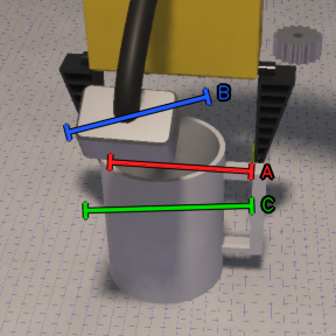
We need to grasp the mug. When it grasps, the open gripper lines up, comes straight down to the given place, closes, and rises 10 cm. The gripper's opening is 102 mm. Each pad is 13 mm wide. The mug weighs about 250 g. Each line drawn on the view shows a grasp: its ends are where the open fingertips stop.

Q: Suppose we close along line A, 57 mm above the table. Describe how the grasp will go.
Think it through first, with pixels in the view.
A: Open fingertips: (110, 162) and (251, 171)
Way in: clear.
The fingers overlap it by 44 mm from their tips.
They meet a corner or a slope.
That's too steep for friction to hold.
Answer: It slips out as the fingers close.
